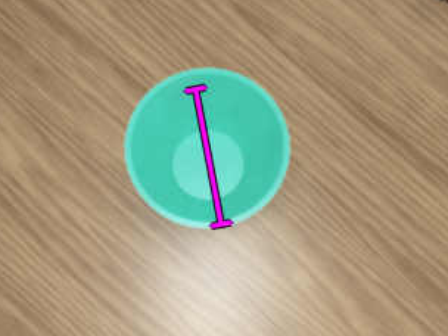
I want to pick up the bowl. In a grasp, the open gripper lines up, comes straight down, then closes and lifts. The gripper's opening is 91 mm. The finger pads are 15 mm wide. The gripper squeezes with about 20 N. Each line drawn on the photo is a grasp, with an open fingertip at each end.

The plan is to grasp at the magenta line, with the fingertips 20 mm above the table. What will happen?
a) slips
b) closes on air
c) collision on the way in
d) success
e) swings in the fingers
c
